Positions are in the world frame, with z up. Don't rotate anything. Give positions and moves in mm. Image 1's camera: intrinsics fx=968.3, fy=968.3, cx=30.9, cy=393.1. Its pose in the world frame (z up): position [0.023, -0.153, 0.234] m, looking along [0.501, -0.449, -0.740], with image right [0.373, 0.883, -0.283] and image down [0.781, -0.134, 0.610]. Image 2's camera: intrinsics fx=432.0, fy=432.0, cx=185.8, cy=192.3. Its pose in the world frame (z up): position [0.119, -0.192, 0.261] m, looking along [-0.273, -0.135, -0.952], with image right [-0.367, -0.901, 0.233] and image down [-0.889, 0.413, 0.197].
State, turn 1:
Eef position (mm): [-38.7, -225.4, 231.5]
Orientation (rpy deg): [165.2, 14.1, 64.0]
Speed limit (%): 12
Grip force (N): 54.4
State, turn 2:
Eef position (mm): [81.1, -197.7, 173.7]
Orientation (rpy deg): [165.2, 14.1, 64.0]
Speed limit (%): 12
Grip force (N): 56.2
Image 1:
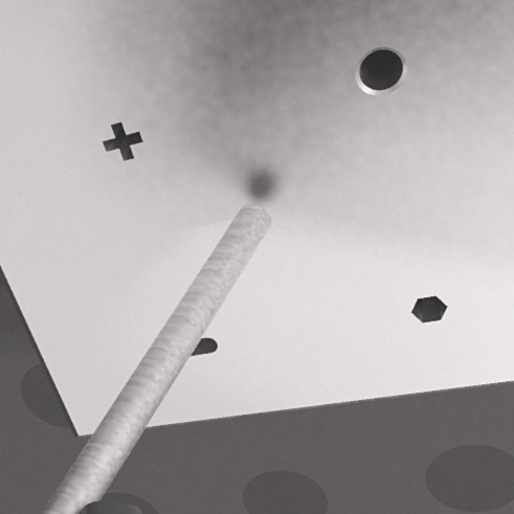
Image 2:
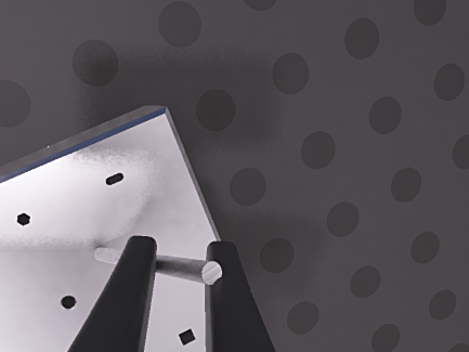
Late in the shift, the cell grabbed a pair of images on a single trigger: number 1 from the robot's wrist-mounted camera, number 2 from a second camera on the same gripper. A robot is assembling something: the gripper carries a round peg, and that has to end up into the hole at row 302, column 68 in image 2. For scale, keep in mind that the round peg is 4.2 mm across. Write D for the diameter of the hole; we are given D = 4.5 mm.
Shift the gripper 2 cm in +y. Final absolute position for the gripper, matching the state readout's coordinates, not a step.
[81.1, -177.7, 173.7]

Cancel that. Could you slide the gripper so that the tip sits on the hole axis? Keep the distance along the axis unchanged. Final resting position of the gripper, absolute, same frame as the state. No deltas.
[69.2, -181.3, 173.7]
